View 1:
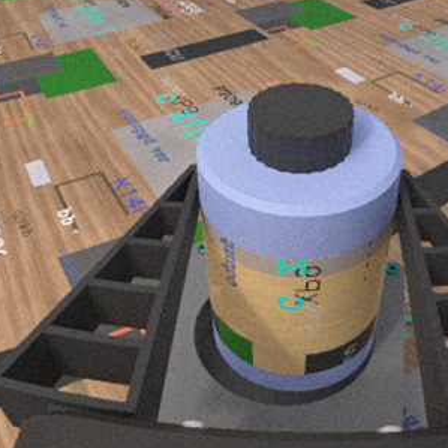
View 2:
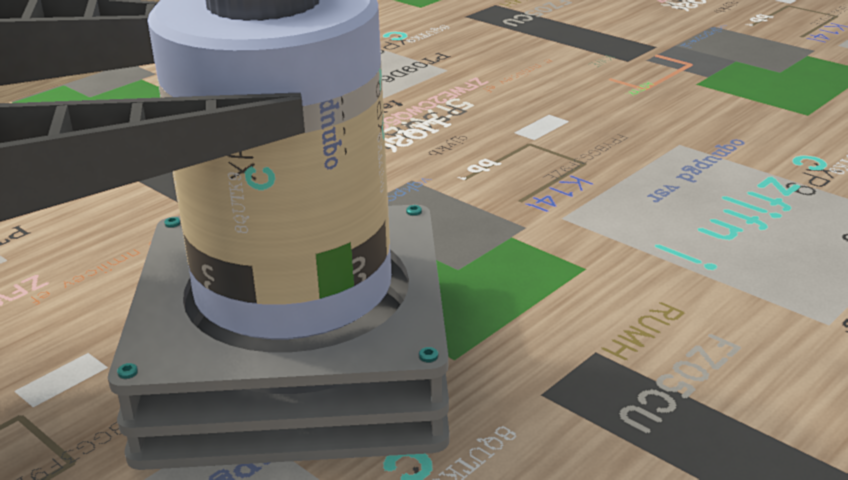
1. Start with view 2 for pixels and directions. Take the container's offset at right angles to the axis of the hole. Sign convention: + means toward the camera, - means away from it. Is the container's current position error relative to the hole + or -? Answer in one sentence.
The error is +.

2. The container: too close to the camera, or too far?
Too close

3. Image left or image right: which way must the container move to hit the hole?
Image right
